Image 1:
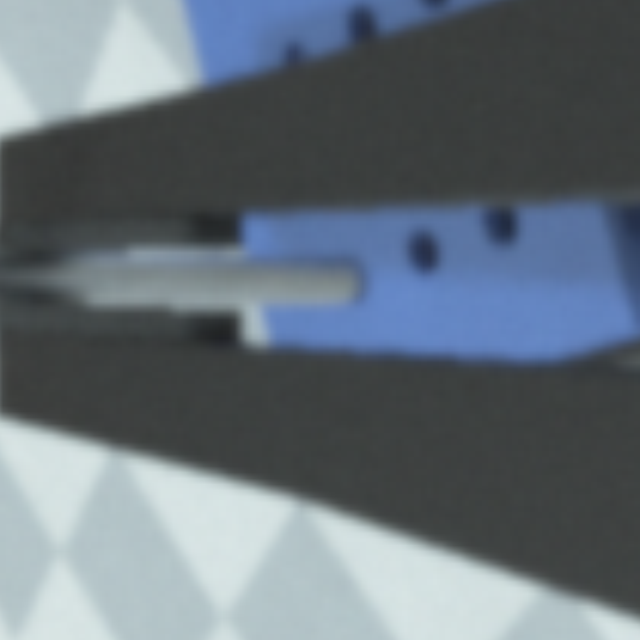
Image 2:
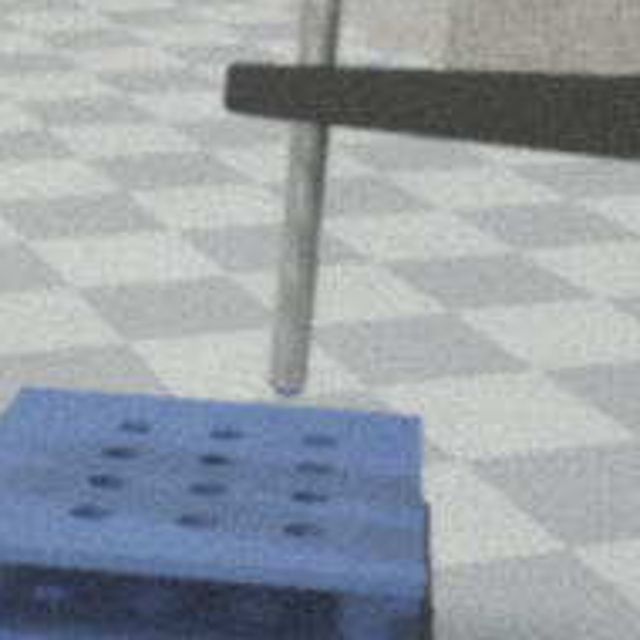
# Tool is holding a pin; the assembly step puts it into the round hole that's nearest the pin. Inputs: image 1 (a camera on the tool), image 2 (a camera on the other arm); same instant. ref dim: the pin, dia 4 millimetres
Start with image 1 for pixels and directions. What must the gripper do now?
Swing the pin's back end 8 degrees toward the bottom of the picture, pivoting on its tip. Move the pin 3.0 mm toward the top of the picture and 2.2 mm toward the viewer. Then guide it straight in.
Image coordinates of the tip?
(356, 280)
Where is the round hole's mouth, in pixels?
(500, 222)
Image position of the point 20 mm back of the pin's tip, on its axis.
(151, 278)
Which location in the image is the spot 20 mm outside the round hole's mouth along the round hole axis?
(309, 251)
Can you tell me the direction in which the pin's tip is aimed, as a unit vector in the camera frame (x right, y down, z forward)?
[0.92, 0.03, 0.40]
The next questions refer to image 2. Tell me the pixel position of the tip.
(286, 397)
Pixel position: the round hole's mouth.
(305, 530)
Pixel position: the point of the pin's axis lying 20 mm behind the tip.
(305, 194)
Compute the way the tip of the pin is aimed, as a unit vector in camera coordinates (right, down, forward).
[-0.09, 1.00, 0.05]
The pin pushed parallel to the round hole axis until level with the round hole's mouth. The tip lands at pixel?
(278, 536)
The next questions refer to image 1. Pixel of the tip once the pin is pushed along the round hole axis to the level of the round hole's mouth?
(489, 258)
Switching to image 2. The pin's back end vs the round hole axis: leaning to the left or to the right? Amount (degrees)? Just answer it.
2 degrees right
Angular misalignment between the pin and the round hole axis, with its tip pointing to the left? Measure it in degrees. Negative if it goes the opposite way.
2
